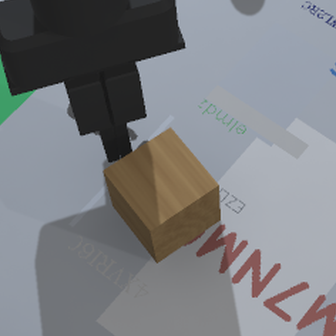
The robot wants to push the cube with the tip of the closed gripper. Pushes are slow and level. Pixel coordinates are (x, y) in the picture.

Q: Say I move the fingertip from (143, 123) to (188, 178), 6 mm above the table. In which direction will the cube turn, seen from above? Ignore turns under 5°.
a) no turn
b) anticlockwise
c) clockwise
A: c
